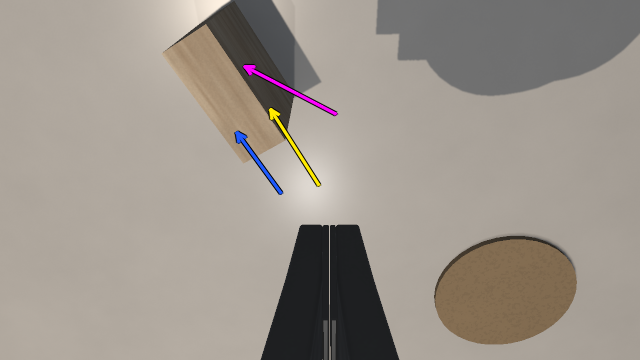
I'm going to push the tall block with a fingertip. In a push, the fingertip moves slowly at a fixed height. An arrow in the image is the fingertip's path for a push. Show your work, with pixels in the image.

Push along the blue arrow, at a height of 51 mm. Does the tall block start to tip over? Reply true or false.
Center of mass: [238, 77]
Path: [280, 192] to [237, 133]
The push is 51 mm up, and the edge of the base is 29 mm past the center of mass.
Tipping takes table friction over about 0.6, and most tables have less.
Answer: false
